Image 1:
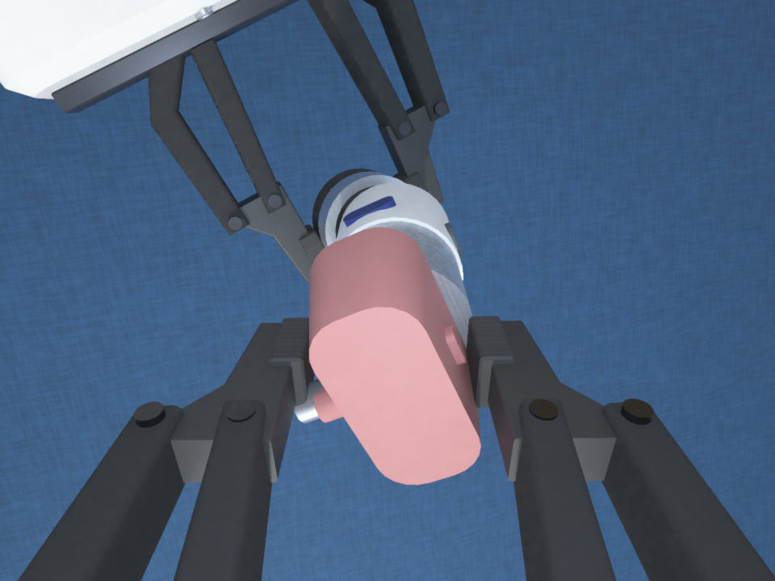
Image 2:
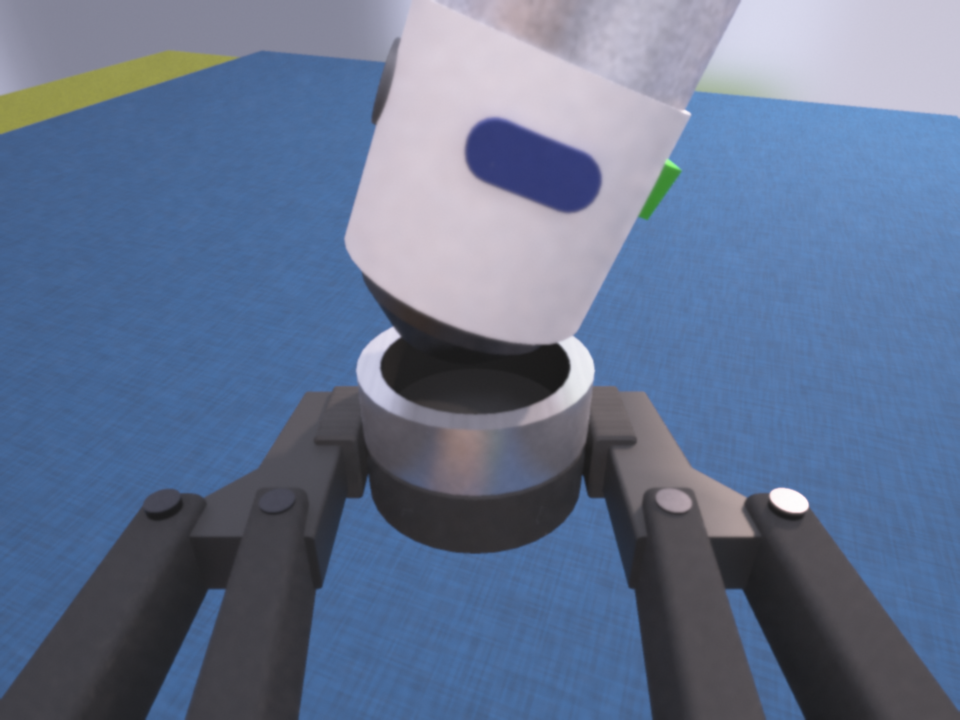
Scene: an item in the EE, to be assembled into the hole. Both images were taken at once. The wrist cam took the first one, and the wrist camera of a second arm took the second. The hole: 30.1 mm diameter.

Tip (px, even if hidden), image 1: [394, 225]
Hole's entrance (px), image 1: [377, 229]
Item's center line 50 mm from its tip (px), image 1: [396, 296]
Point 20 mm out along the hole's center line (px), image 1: [396, 242]
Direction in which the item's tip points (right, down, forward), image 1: [0.01, -0.49, 0.87]
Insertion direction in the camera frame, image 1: [-0.32, -0.33, 0.89]
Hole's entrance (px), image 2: [475, 360]
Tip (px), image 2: [443, 332]
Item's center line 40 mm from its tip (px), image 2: [550, 64]
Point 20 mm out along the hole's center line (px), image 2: [475, 237]
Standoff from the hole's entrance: 4.7 mm
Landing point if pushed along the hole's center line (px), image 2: [443, 359]
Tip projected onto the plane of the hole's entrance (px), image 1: [389, 222]
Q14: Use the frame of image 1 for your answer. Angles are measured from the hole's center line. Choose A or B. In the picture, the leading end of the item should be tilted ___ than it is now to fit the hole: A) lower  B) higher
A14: A
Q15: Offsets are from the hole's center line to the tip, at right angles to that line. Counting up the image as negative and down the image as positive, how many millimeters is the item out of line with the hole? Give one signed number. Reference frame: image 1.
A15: -1.9 mm
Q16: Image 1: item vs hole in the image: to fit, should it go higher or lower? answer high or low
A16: low
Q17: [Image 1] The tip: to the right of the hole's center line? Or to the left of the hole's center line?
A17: Right
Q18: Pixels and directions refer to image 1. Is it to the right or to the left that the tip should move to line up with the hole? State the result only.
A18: Left
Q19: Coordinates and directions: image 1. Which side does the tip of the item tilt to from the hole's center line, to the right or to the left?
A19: Right
